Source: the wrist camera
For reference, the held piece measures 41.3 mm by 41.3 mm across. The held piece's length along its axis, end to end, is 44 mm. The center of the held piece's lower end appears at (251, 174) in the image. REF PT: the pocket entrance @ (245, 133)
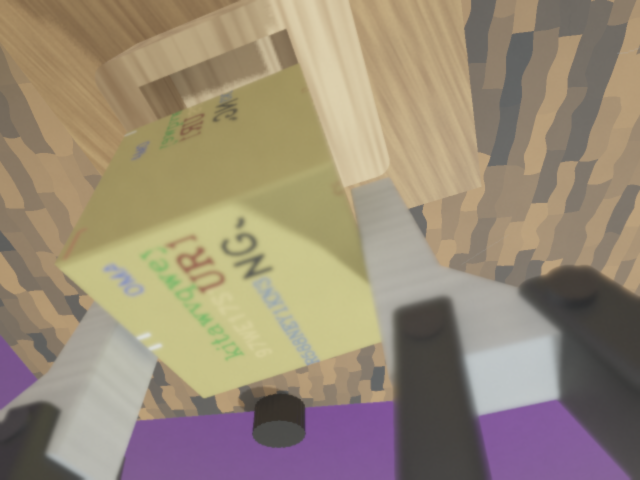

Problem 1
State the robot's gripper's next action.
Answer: Swing the held piece's tail end 6 deg left, pivoting on its leading end. Shift the held piece 4.1 mm left and 1.3 mm closer to the camera. Then slide it straight in.
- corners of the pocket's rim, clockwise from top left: (138, 87), (286, 28), (337, 172), (213, 213)
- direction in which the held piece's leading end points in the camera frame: [-0.14, -0.63, 0.76]
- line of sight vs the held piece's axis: 30 deg
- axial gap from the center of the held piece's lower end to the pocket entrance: 20.9 mm
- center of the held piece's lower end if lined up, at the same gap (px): (235, 165)
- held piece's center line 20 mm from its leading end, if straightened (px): (241, 217)
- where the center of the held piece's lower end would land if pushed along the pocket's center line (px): (258, 141)
